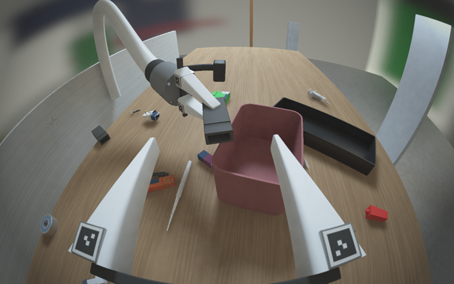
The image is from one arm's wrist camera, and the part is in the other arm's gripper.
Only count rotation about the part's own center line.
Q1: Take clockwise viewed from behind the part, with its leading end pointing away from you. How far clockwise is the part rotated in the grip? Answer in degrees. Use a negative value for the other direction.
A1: 6

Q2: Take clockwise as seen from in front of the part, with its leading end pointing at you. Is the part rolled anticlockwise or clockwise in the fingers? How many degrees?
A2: 6° anticlockwise

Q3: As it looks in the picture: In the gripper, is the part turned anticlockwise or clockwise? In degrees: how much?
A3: 6° anticlockwise
